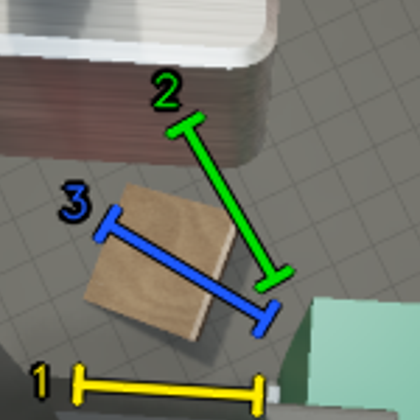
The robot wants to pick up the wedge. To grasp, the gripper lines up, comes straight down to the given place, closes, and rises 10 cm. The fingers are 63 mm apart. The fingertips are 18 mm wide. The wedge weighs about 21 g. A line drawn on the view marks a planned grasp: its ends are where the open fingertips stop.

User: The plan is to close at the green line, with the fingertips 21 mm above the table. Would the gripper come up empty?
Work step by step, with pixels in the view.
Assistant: Open fingertips: (185, 125) and (274, 279)
Way in: clear.
The fingers overlap it by 8 mm from their tips.
They meet a corner or a slope.
That's too steep for friction to hold.
Answer: Yes
